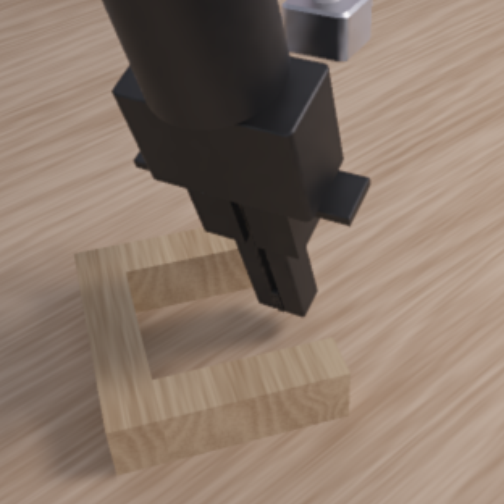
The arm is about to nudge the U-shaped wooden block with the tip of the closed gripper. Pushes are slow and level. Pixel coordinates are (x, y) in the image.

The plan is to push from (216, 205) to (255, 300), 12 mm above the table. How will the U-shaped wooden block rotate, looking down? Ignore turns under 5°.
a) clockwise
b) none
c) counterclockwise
a
